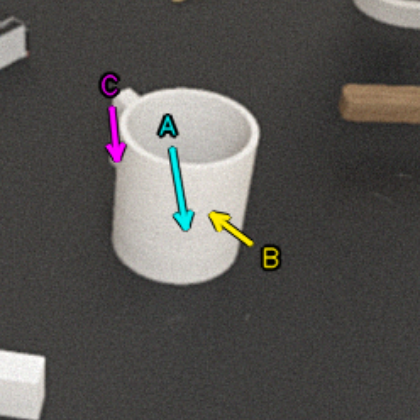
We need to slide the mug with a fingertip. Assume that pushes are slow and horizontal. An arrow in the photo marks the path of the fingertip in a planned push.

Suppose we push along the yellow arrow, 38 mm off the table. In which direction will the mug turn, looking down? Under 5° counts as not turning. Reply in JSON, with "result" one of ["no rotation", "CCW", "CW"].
{"result": "no rotation"}

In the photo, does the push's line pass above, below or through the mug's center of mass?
Through it

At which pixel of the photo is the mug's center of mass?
(174, 189)

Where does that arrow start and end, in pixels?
From (250, 243) to (212, 215)
